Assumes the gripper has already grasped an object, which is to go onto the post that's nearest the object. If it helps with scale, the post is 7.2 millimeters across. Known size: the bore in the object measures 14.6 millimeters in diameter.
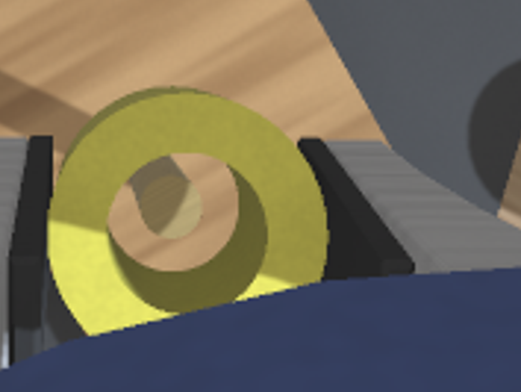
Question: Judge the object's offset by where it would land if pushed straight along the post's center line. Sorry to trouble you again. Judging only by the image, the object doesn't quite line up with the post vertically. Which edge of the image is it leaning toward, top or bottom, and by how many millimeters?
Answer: Top, 1.5 mm
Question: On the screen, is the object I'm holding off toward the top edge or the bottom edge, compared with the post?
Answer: top
